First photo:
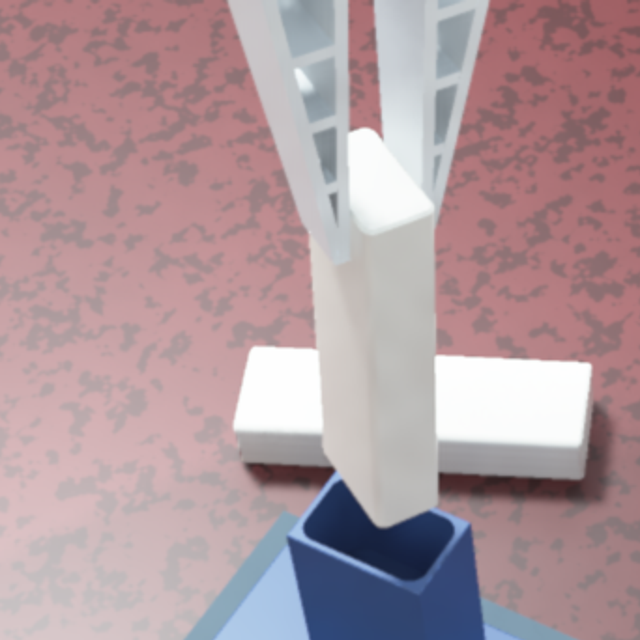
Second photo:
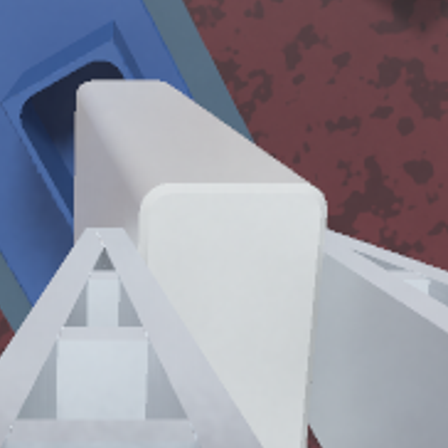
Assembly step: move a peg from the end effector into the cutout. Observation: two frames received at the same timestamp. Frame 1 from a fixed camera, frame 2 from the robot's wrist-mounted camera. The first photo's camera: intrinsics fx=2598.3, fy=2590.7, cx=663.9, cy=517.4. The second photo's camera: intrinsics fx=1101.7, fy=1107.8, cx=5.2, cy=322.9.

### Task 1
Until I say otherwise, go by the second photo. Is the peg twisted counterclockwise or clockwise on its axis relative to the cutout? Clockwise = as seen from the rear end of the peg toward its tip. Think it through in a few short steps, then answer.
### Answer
Across its tip, its midline runs from (78, 169) to (165, 169)
Matched to the cutout, that would run from (84, 191) to (161, 147)
So it's rolled about 30° clockwise
So: Clockwise

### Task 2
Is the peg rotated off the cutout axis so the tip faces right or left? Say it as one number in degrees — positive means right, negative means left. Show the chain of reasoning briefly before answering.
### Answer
Tip at (122, 169)
50 mm back along its center line: (156, 227)
If it were straight, that would be at (124, 233)
The difference has a component of 31.5 px right
At about 6.74 px/mm, that's 31.5 / 6.74 = 4.7 mm
Its rear end leans asin(4.7 / 50) = 5° that way, so its tip points left
So: -5

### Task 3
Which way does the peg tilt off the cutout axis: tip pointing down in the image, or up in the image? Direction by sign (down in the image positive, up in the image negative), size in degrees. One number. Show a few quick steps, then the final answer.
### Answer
Tip at (122, 169)
50 mm back along its center line: (156, 227)
If it were straight, that would be at (124, 233)
The difference has a component of 6.0 px up in the image
At about 6.56 px/mm, that's 6.0 / 6.56 = 0.9 mm
Its rear end leans asin(0.9 / 50) = 1° that way, so its tip points down in the image
So: 1

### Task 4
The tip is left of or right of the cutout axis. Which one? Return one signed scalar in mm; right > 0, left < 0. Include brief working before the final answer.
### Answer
Tip at (122, 169), cutout at (104, 160)
Gap along the axis ≈ 18.4 mm
Pushed straight in, it lands at (121, 152)
Its miss has a component of 17.3 px right
Scale that way ≈ 4.81 px/mm
Offset = 17.3 / 4.81 = 3.6 mm
So: 3.6

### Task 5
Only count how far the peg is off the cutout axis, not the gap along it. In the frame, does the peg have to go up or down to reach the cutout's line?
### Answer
It has to go down in the frame.
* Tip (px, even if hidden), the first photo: (380, 476)
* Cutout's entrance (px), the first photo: (378, 528)
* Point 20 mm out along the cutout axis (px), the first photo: (370, 483)
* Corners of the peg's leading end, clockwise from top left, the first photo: (324, 449), (380, 426), (438, 505), (380, 529)
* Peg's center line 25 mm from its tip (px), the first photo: (378, 412)
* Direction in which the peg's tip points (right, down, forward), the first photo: [-0.06, 0.65, 0.76]
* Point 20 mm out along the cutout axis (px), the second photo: (103, 179)
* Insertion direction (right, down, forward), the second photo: [0.09, -0.32, 0.94]
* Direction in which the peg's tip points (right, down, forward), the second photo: [0.00, -0.30, 0.95]
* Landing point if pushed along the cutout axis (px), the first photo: (387, 518)

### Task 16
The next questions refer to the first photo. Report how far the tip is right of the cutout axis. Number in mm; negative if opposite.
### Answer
2.8

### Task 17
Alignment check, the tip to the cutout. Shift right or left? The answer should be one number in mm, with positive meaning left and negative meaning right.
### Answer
2.8
